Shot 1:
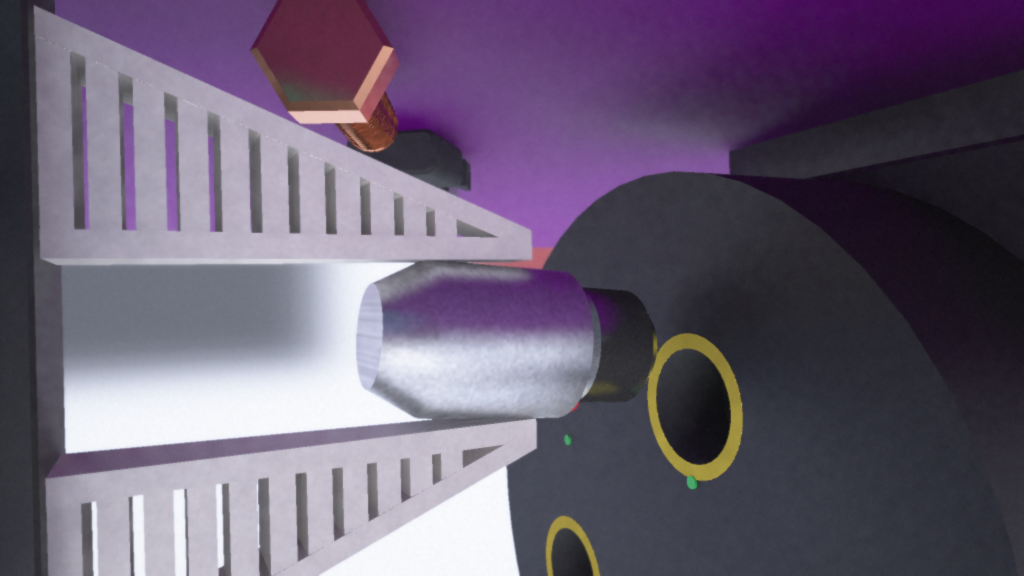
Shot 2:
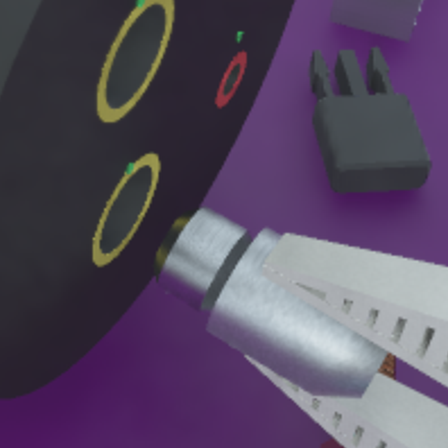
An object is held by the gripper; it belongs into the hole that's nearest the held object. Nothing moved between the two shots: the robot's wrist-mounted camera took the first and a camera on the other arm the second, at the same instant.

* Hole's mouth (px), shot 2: (126, 209)
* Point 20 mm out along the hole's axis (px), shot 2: (226, 261)
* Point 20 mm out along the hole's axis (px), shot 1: (578, 418)
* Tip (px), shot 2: (170, 240)
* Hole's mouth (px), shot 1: (691, 406)
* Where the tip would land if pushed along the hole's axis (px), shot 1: (669, 344)
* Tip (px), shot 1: (633, 346)
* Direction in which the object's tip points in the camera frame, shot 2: [-0.80, -0.47, 0.37]
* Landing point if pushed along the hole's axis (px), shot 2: (138, 223)
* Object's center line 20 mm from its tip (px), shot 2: (267, 296)
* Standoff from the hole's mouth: 7 mm

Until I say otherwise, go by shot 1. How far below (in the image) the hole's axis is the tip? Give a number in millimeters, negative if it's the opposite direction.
-10

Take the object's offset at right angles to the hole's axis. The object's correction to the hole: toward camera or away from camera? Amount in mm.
Toward camera, 4 mm.
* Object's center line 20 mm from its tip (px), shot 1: (518, 342)

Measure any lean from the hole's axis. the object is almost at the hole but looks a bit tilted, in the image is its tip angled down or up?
its tip is angled down.

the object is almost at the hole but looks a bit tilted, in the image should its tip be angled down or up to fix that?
its tip should be angled up.
